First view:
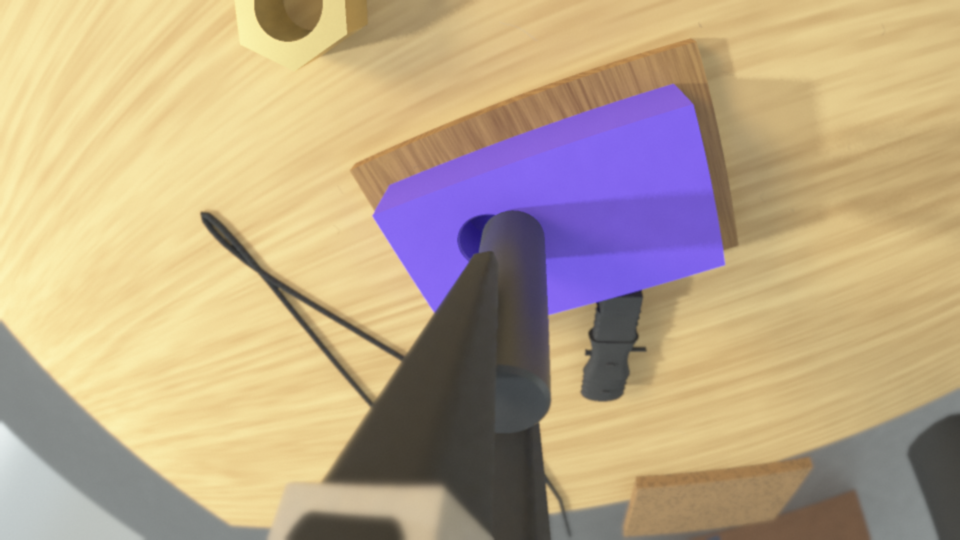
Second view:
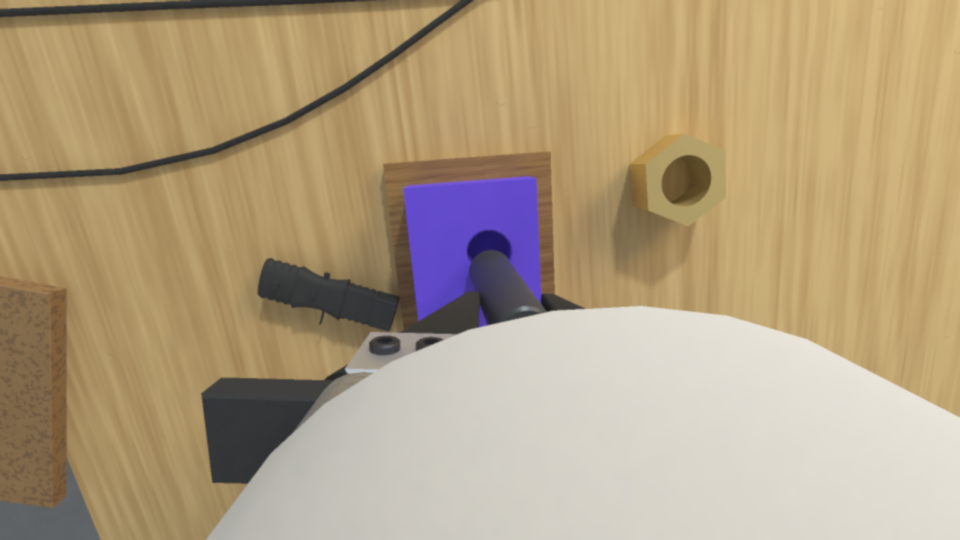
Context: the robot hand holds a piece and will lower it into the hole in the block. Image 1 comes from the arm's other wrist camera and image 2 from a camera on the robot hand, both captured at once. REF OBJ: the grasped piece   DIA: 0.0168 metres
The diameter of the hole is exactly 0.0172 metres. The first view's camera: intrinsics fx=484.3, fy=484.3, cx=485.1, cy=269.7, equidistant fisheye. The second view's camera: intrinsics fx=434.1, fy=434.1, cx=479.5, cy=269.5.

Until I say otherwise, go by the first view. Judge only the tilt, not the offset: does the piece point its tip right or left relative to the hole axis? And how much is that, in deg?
0°

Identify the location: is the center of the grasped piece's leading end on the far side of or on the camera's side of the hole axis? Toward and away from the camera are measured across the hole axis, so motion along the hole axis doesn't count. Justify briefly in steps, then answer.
The first view: tip at x=513, y=237, hole at x=490, y=242
The second view: tip at x=490, y=270, hole at x=488, y=252
Let g be the gap along the axis, d the offset away from the first view's camera, and s the offset to the right in the first view
s ≈ 6.0 mm
In the first view it looks -2.4 mm out along the axis: 0.56 g + 0.83 d - 0.03 s = -2.4
In the second view it looks 6.7 mm out along the axis: 0.22 g - 0.66 d + 0.72 s = 6.7
Solving: g = 0.9 mm, d = -3.3 mm
Answer: camera's side

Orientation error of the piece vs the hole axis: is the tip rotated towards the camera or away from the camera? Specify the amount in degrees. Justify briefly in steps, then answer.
If it were straight, the piece would be seen about 33° from end-on
It's seen about 27° from end-on
Its tail end leans 33 - 27 = 6° towards the camera, so its tip points away from the camera
Answer: 6° away
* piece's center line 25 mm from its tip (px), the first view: x=509, y=288
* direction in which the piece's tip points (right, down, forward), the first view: [0.08, -0.52, 0.85]
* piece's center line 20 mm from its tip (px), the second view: x=498, y=287
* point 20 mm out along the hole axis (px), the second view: x=492, y=264
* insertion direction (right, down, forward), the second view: [-0.05, -0.25, 0.97]
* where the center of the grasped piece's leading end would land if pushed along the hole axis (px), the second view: x=489, y=269
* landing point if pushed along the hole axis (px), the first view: x=513, y=235

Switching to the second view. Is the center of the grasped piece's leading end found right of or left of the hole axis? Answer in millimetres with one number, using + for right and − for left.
0.4
